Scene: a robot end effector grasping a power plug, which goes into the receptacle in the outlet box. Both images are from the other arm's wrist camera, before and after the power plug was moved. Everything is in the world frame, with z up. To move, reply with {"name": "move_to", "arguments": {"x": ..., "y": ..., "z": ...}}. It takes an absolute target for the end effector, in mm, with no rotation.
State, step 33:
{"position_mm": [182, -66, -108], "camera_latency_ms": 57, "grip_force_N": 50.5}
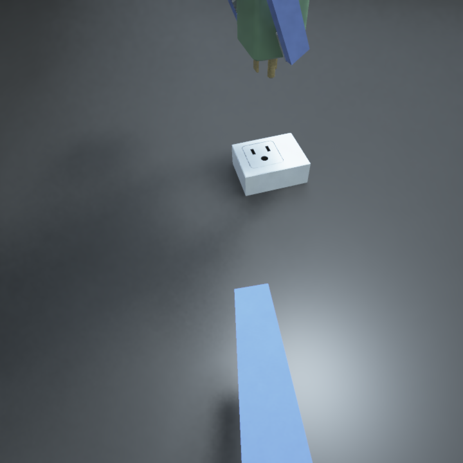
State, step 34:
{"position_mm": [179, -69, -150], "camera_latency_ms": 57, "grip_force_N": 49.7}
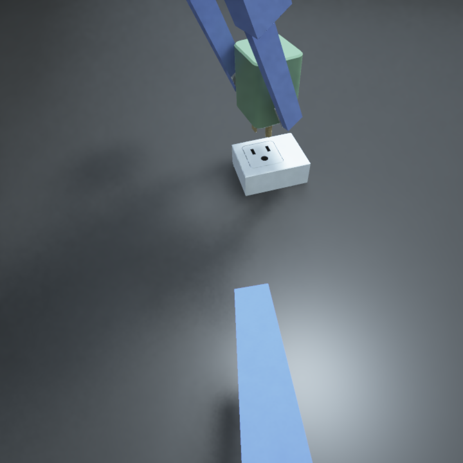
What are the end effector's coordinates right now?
[179, -69, -150]
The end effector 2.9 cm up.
{"name": "move_to", "arguments": {"x": 179, "y": -69, "z": -121}}
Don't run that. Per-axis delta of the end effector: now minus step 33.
[-3, -3, -42]
